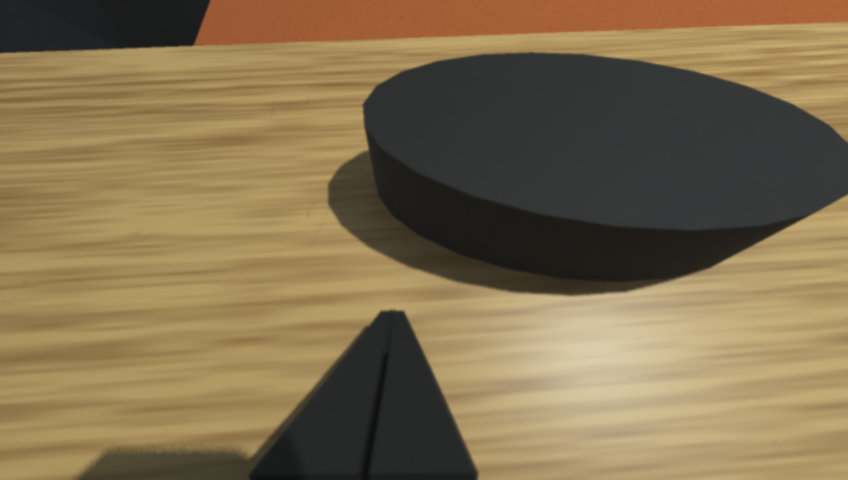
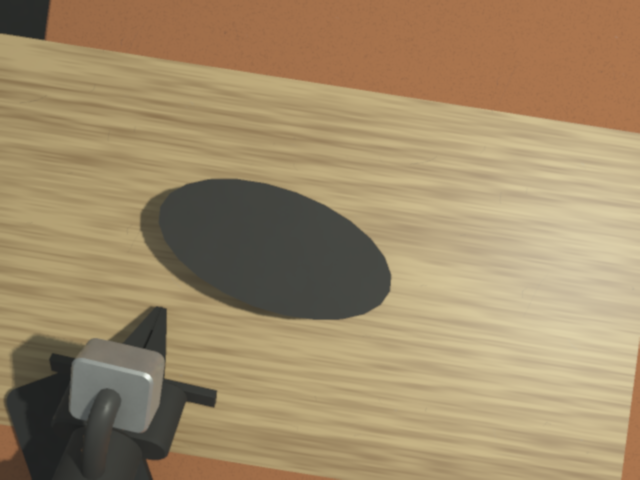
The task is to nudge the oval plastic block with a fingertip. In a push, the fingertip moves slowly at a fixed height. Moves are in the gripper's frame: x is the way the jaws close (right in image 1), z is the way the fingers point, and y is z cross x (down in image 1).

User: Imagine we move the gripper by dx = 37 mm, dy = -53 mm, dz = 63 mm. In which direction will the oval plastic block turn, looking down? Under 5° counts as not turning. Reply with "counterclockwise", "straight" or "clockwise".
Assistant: clockwise

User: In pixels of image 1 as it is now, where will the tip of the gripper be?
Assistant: (479, 144)

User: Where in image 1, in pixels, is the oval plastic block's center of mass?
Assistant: (574, 164)

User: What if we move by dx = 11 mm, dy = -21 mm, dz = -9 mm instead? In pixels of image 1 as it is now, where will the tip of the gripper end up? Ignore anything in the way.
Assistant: (426, 280)

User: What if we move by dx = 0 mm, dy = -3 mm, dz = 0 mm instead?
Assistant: (392, 313)

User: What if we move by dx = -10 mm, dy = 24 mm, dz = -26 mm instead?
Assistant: (353, 444)

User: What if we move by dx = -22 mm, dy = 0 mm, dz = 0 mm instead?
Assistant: (328, 321)
